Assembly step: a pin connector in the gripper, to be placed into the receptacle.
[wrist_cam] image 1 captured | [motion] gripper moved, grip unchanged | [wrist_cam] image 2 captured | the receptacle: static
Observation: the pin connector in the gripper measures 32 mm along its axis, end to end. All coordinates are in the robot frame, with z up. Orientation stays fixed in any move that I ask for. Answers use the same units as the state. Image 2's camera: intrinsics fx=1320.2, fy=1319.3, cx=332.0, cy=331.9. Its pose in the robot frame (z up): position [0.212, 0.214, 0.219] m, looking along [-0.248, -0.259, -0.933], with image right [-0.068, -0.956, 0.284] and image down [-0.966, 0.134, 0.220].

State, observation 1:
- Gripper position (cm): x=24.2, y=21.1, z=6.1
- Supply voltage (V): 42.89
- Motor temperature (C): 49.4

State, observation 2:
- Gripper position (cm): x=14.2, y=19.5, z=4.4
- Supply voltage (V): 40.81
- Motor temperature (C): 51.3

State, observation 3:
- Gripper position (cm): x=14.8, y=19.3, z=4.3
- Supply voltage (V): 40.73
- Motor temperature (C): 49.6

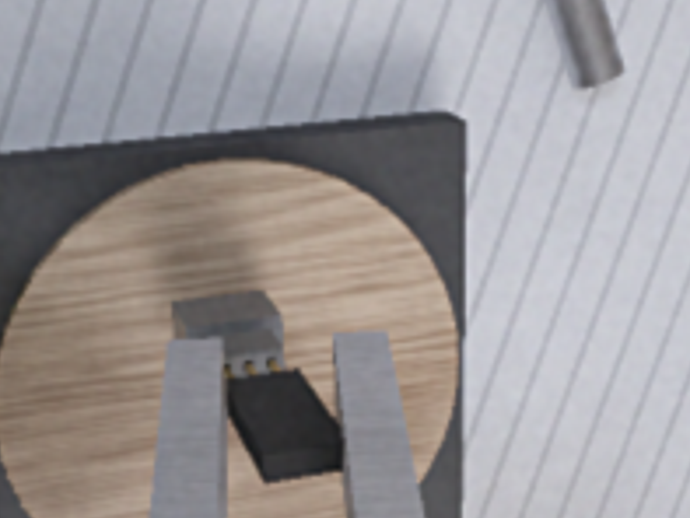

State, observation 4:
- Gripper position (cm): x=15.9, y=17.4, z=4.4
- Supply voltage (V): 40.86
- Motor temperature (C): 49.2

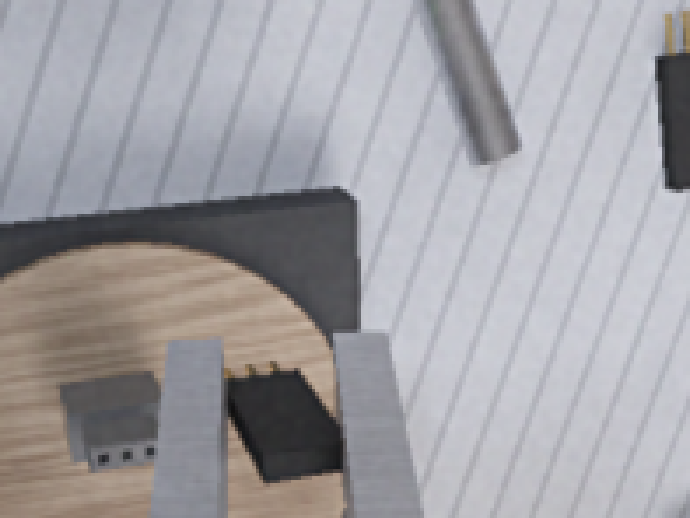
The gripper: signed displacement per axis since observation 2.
x=1.7, y=-2.1, z=0.0
